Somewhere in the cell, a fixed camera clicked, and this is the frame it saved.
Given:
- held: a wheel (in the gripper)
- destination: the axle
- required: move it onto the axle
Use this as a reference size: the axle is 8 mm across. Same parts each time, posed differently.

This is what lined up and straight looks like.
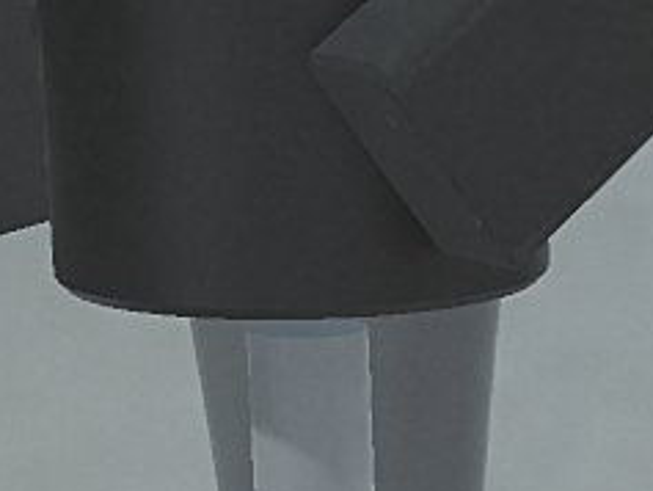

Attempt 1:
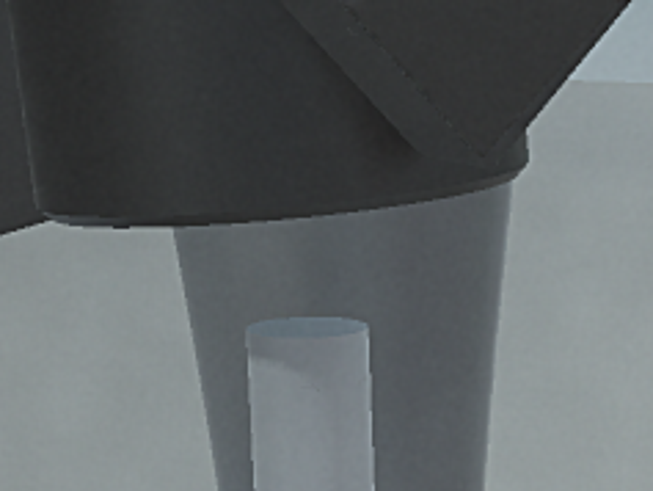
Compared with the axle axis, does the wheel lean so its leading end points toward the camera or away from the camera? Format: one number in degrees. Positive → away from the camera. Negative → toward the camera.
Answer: -2

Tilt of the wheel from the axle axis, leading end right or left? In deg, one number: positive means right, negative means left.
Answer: 4

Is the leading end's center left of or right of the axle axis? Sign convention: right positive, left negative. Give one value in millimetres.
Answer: -0.9

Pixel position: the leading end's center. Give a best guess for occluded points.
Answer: (287, 194)

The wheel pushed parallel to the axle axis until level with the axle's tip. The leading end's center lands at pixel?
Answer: (292, 323)

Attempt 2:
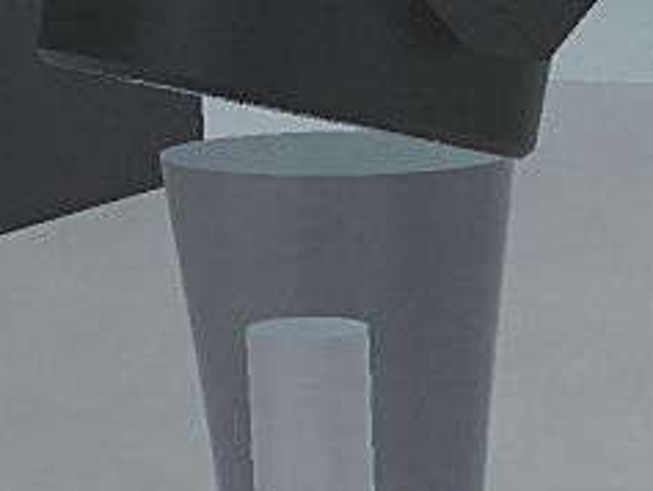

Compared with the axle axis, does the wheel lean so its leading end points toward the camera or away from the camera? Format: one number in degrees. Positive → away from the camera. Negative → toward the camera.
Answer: -7

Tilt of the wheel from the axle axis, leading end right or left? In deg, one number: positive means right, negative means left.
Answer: -12

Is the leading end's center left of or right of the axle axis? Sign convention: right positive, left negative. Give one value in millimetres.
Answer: -0.7

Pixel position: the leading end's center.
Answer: (287, 112)

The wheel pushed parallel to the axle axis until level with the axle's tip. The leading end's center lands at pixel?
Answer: (296, 330)

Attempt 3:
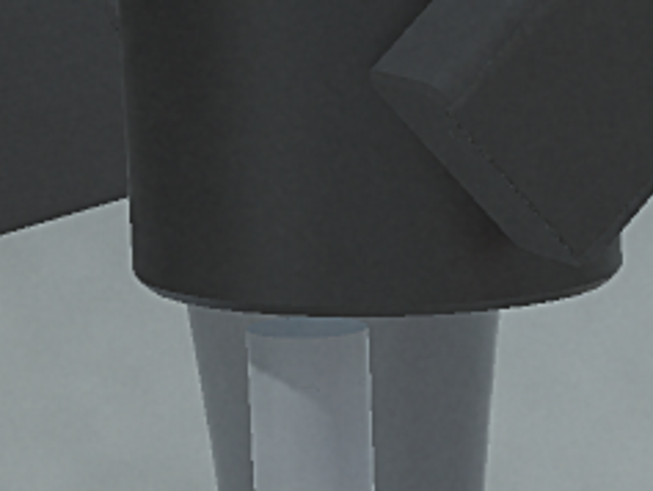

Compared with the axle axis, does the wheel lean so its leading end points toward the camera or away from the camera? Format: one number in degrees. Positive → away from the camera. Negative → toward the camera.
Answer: 0

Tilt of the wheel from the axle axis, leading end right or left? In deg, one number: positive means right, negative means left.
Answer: 0

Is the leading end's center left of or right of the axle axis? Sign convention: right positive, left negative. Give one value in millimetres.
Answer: 5.0

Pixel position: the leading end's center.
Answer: (380, 276)

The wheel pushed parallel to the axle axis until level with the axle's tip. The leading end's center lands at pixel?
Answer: (382, 322)

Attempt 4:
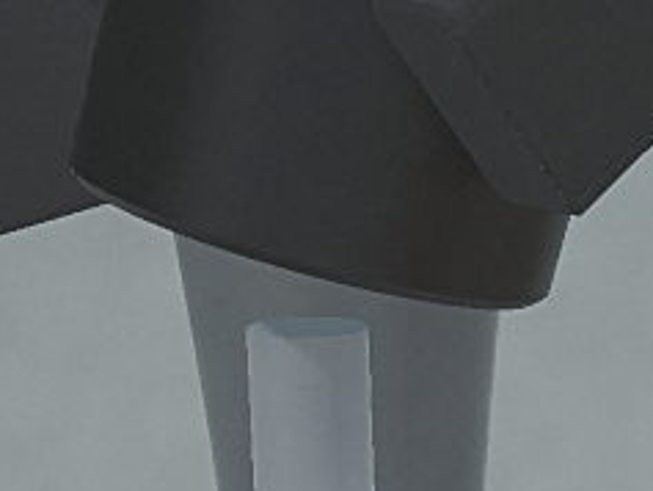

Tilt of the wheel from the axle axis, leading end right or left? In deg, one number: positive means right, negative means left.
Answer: -17

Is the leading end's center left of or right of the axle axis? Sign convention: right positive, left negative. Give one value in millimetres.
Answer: 0.4

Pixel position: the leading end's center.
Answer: (309, 236)

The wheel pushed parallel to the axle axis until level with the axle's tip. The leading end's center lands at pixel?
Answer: (313, 327)
